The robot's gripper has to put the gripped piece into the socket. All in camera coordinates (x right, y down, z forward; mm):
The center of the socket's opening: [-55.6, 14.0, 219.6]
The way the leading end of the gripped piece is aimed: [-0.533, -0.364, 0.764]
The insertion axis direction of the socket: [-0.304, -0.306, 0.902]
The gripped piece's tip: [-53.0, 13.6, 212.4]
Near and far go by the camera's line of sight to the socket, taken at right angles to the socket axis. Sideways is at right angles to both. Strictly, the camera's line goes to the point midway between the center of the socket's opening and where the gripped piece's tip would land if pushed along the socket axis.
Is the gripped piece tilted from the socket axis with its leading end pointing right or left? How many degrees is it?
left, 14°

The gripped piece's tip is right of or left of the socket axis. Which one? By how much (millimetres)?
right, 1 mm

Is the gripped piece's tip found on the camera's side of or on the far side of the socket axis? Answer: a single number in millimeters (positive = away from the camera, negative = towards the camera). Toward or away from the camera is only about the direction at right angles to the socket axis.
-3

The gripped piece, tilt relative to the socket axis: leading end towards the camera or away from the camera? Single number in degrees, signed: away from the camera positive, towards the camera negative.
-8
